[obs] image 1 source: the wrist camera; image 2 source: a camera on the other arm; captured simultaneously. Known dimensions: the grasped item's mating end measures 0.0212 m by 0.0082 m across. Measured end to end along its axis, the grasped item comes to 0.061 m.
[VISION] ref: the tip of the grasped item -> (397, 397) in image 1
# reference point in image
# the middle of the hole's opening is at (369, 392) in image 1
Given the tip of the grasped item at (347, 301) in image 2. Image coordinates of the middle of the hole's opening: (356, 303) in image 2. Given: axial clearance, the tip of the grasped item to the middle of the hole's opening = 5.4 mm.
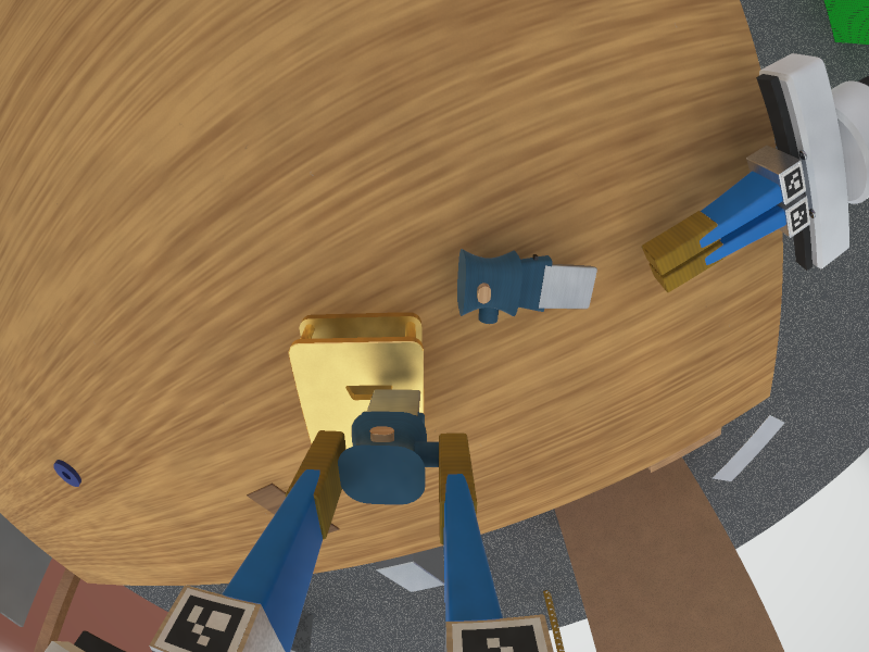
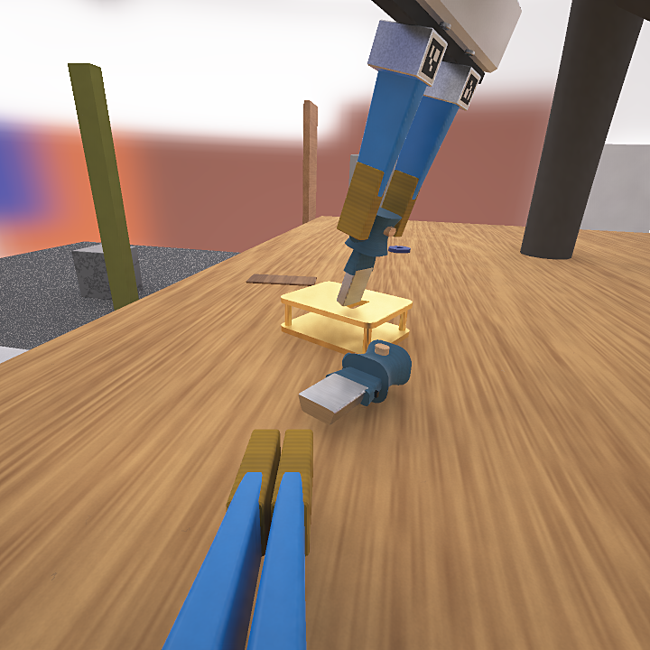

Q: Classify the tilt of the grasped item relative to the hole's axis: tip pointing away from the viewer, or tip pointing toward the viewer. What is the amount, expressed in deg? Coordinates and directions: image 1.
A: away, 15.4°
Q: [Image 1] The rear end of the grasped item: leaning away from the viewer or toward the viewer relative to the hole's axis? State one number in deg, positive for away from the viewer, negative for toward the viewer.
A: -15.4
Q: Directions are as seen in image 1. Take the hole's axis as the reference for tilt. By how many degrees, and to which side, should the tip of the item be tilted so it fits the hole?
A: 5.4° to the left
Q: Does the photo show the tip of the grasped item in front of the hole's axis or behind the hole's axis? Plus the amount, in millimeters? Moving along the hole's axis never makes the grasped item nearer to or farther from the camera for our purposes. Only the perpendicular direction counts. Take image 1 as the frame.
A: in front, 2.8 mm
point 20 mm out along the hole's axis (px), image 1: (366, 422)
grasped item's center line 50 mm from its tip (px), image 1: (385, 458)
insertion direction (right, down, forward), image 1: [-0.06, -0.50, 0.86]
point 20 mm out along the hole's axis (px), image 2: (358, 275)
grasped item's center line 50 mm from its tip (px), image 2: (373, 228)
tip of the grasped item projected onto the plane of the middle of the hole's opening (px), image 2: (347, 308)
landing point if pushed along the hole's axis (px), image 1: (397, 390)
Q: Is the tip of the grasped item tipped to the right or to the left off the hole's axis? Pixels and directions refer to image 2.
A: left
